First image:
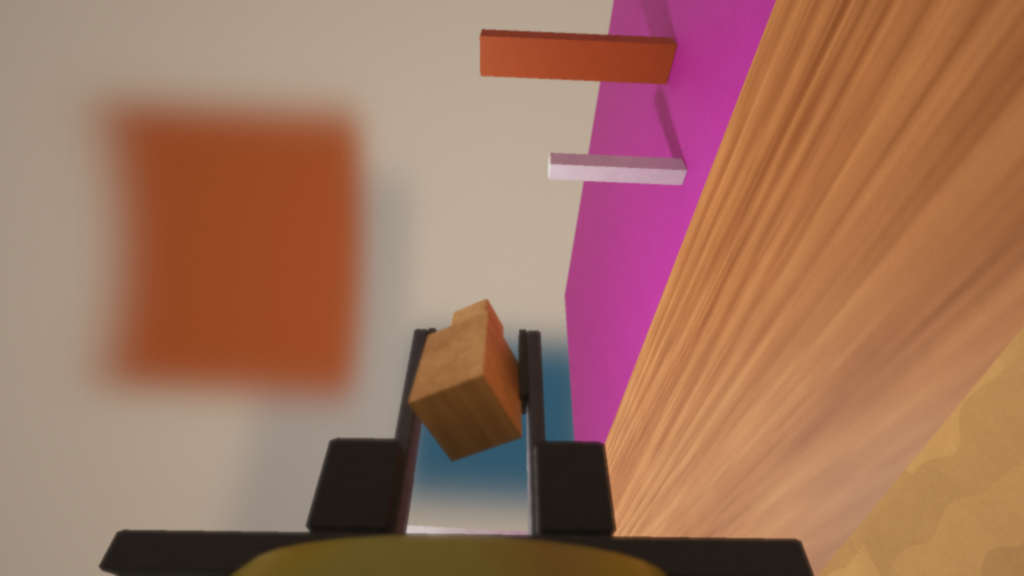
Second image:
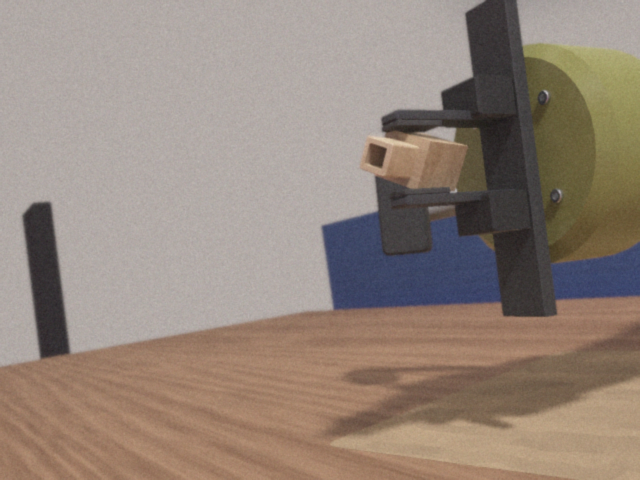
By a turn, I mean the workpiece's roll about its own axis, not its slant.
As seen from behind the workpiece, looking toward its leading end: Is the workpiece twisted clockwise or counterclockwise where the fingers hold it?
Counterclockwise

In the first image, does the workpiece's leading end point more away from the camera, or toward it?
Away
